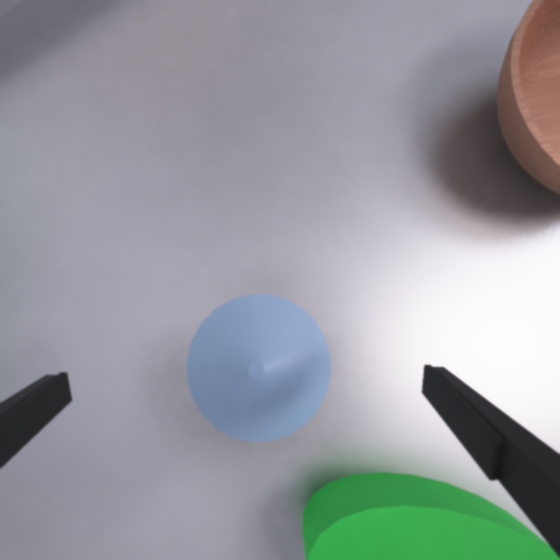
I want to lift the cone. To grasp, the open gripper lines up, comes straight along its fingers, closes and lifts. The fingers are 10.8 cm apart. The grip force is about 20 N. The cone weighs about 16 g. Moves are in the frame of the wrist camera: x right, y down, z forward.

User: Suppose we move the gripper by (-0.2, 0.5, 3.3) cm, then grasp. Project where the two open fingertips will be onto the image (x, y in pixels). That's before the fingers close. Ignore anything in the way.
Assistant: (117, 372) and (381, 367)

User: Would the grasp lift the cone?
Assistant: No
